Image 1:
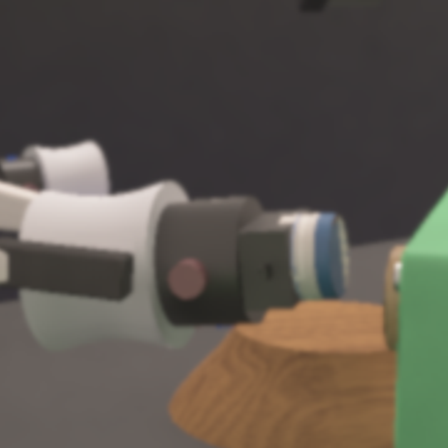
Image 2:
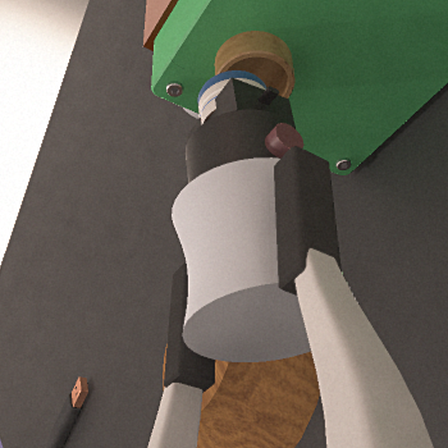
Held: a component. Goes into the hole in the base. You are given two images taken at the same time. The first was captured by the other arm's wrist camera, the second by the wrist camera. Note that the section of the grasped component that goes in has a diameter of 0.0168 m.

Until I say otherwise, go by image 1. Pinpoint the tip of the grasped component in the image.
x=338, y=256
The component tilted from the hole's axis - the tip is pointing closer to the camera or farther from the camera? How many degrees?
Closer, 3 degrees
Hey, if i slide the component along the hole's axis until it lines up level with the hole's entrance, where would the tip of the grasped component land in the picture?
x=391, y=259
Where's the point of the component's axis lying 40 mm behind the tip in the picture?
x=145, y=266
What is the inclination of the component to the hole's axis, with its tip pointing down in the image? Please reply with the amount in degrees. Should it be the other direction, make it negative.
-6
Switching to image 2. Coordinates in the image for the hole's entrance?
x=255, y=84
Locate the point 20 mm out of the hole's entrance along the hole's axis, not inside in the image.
x=259, y=140
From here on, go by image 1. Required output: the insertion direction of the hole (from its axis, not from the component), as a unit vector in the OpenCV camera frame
[0.93, 0.06, -0.37]
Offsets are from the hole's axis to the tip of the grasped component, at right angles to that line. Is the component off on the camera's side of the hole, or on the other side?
the camera's side
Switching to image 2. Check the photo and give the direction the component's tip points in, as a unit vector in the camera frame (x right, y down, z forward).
[-0.13, -0.84, 0.53]
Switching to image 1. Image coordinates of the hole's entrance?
x=391, y=298
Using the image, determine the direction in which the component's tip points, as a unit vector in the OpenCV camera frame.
[0.91, -0.05, -0.41]
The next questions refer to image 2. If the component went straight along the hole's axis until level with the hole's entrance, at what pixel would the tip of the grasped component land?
x=231, y=68
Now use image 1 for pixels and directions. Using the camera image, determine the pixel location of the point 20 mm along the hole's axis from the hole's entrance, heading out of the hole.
x=289, y=290
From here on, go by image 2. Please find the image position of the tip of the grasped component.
x=232, y=95
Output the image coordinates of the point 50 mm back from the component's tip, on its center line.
x=263, y=277
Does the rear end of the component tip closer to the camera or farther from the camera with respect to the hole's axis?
Farther
